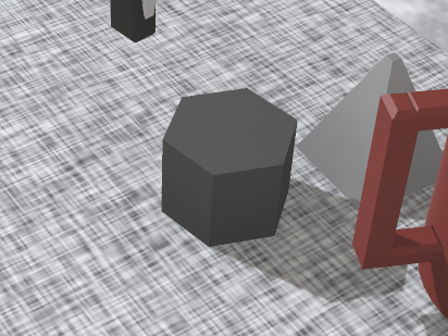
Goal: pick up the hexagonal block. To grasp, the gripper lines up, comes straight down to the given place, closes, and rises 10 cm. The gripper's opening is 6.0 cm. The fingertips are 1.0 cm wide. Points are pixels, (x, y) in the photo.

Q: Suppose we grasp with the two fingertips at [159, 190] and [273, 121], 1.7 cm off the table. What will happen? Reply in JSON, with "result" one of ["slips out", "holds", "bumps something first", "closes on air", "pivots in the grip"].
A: {"result": "holds"}
